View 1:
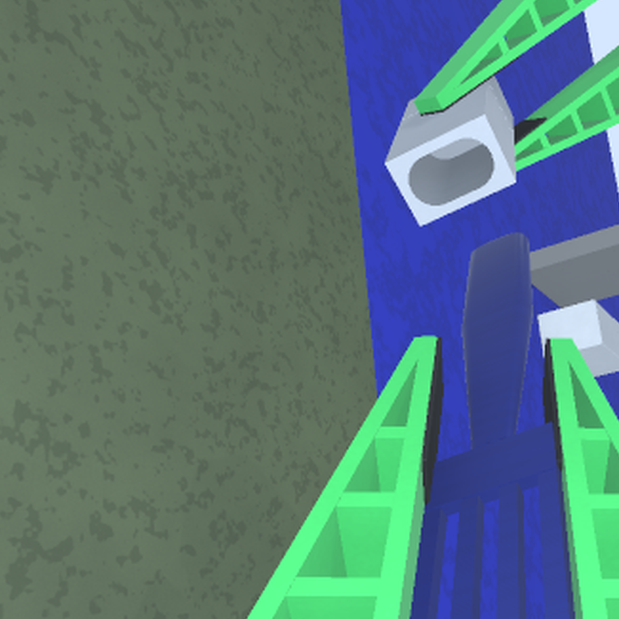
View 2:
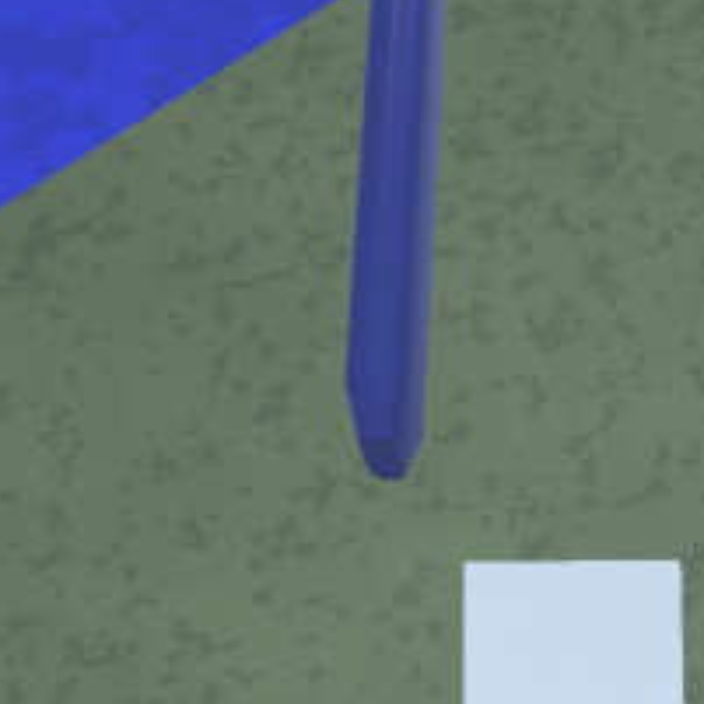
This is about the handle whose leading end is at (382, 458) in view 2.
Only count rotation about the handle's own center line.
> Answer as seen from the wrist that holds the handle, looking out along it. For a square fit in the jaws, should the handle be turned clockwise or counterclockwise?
clockwise

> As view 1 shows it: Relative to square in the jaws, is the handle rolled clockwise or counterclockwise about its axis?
counterclockwise
